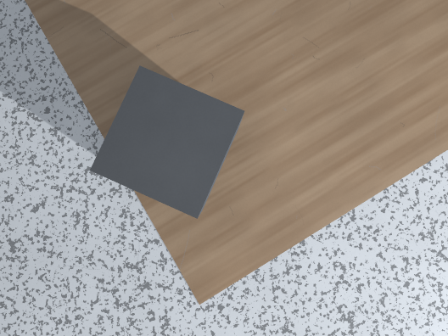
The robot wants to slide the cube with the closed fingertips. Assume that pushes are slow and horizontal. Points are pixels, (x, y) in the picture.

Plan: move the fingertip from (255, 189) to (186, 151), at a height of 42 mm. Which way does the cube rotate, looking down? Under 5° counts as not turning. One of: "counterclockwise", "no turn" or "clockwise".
no turn
